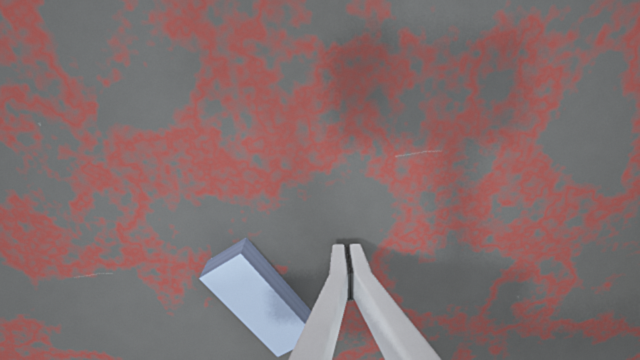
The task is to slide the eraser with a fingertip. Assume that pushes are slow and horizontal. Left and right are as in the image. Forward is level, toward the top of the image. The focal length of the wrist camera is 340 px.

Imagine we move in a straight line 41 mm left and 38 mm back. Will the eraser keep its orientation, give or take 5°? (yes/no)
no

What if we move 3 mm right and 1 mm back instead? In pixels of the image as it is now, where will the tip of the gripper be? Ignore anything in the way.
(353, 259)
